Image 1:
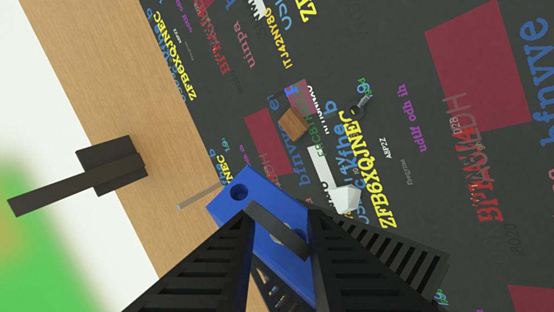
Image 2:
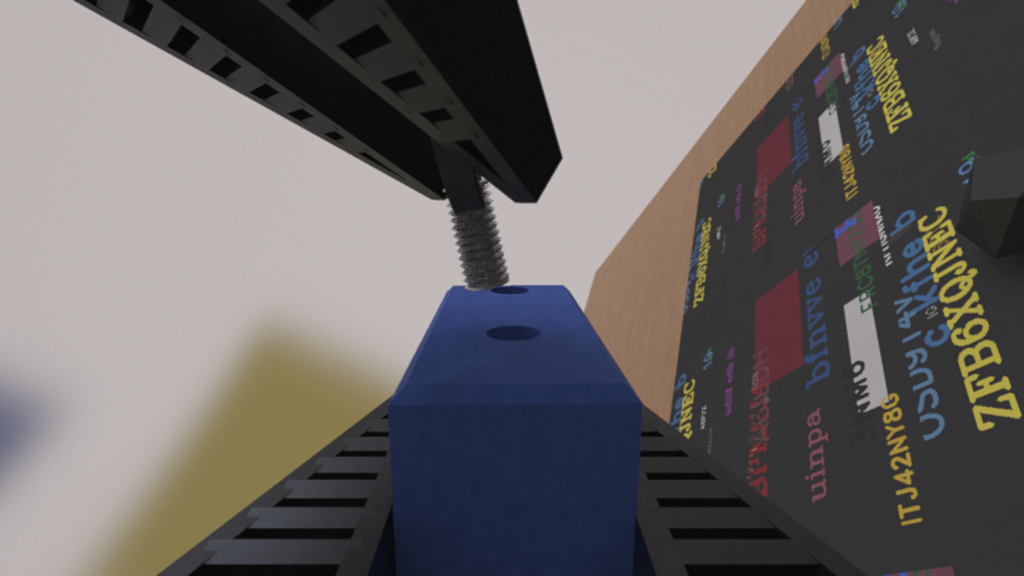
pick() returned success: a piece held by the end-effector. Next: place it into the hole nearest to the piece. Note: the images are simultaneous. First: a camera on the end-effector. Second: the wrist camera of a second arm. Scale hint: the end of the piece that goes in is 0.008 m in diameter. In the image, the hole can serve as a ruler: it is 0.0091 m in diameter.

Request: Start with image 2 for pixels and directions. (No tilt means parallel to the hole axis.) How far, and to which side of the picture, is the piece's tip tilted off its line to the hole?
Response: 11.3° to the right
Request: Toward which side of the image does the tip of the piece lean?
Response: Right
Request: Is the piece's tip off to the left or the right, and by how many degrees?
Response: The right, 11.3°
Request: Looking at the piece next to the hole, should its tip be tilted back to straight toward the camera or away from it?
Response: Its tip should be tilted back toward the camera.
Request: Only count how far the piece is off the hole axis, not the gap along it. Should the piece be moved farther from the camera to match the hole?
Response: No
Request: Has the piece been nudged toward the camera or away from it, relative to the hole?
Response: Away from it
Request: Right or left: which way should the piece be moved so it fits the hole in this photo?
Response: right
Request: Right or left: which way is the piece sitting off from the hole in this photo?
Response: left
